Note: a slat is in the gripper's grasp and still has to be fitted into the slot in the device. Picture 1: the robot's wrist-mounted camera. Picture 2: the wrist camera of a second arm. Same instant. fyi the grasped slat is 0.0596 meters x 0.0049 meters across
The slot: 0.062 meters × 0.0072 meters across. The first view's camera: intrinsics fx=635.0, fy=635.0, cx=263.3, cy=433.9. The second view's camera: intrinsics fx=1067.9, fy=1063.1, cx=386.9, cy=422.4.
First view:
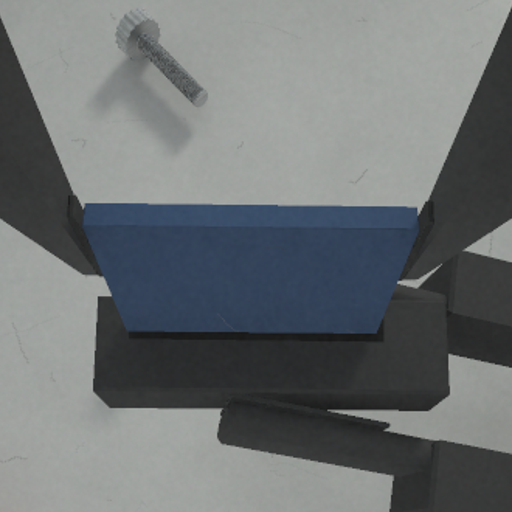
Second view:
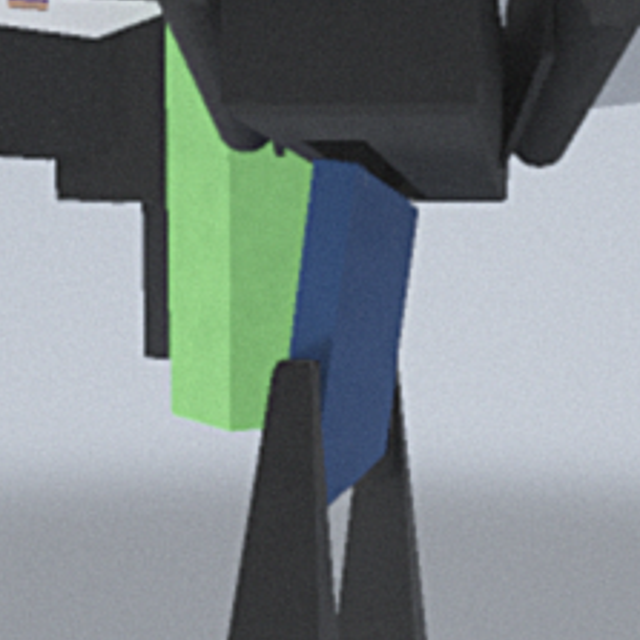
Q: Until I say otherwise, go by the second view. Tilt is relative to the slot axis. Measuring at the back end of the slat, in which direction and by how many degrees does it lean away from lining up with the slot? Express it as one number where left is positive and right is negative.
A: +7°

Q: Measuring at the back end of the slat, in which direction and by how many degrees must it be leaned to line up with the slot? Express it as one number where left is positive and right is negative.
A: -7°

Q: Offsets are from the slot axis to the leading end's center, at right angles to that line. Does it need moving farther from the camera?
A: No.

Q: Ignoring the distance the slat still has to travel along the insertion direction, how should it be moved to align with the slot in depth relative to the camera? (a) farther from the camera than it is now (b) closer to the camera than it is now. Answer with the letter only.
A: b

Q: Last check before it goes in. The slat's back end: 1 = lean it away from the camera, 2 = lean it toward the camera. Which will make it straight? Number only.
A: 2

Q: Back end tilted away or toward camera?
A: away

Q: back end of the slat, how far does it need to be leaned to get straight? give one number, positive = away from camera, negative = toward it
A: -2°
